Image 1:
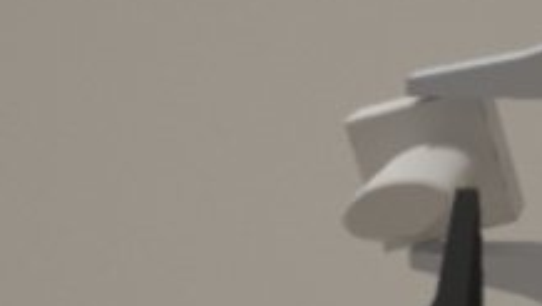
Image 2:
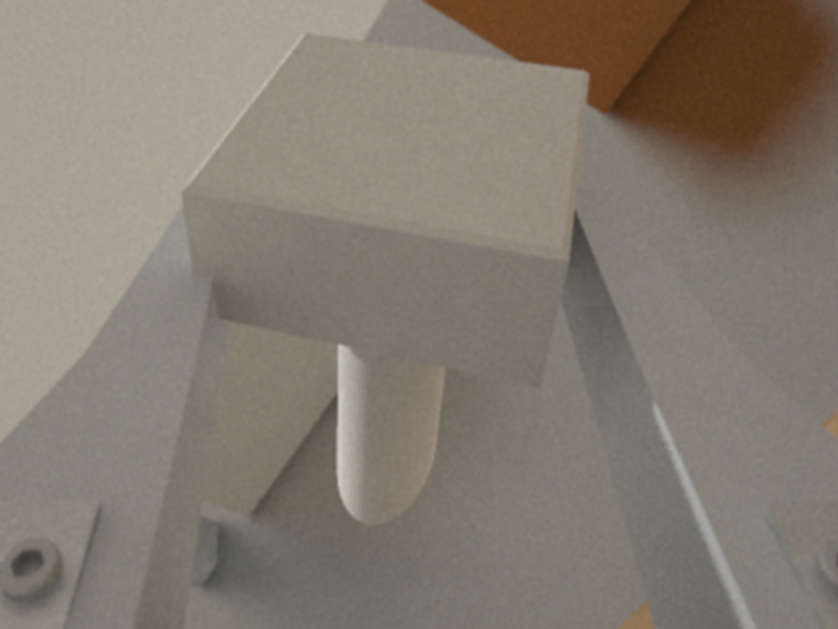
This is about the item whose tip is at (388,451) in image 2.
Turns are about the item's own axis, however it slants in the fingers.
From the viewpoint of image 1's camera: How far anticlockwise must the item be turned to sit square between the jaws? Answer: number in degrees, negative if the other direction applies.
-16
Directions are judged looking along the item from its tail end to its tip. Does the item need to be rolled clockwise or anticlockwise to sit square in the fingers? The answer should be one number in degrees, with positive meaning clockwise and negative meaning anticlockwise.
-16
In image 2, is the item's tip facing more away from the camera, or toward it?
Away
